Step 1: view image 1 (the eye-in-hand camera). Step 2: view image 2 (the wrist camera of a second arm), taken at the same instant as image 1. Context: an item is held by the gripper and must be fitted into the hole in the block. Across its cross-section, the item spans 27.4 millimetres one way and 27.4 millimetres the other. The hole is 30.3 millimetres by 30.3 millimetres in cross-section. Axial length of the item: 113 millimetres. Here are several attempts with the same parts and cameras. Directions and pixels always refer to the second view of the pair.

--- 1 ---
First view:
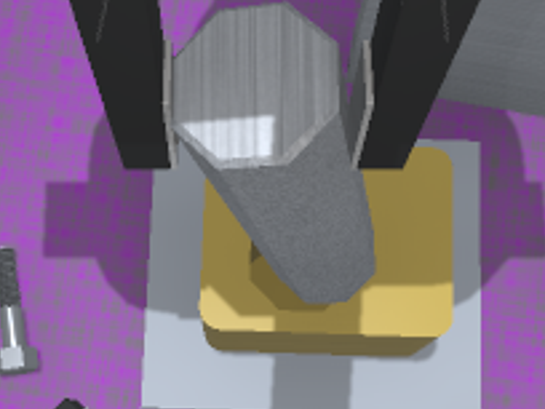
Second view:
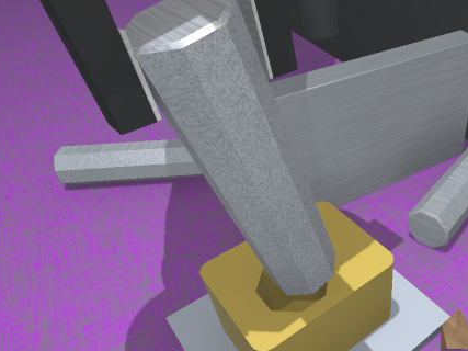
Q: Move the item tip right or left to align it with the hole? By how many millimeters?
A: 5.9 mm left
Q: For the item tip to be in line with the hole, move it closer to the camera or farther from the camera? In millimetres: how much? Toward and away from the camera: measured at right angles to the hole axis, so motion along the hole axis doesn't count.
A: 2.9 mm closer
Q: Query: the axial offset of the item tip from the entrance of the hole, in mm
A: 4.4

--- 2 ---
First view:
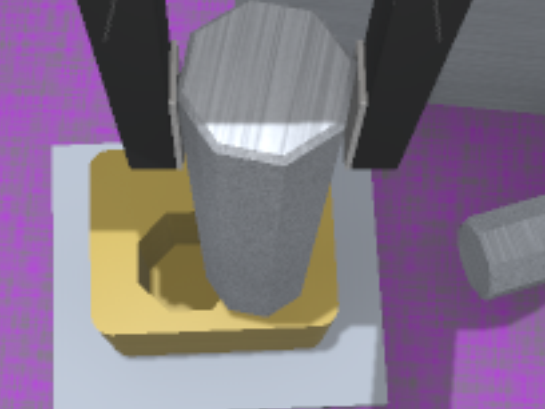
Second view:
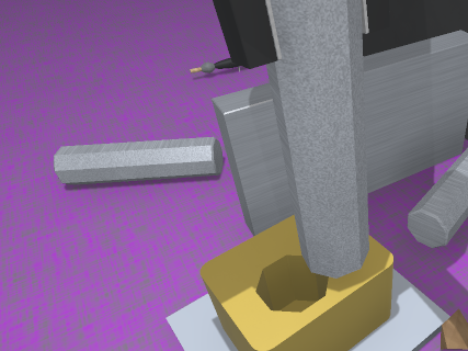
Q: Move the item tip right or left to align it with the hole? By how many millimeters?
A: 20.0 mm left
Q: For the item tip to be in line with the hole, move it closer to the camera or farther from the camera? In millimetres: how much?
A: 5.3 mm closer
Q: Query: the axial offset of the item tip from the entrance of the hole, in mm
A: 8.0

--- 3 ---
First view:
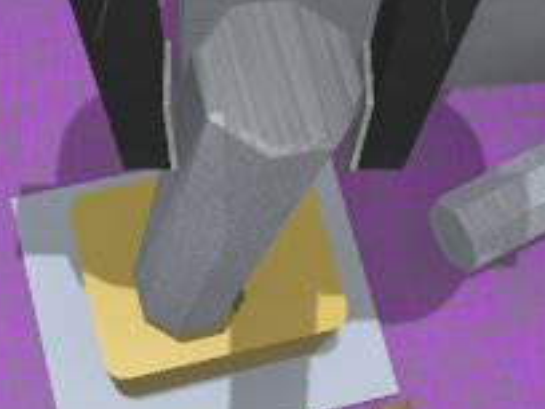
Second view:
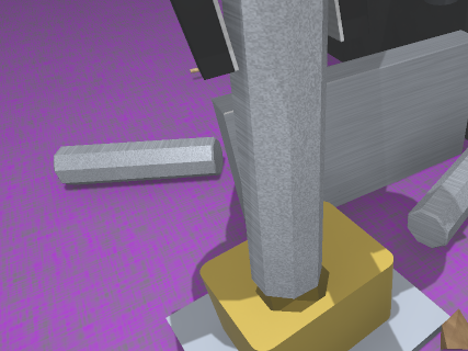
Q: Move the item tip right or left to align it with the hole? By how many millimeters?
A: 1.7 mm right
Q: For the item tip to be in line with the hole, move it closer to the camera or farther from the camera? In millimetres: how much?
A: 1.2 mm farther
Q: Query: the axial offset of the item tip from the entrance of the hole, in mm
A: 6.8
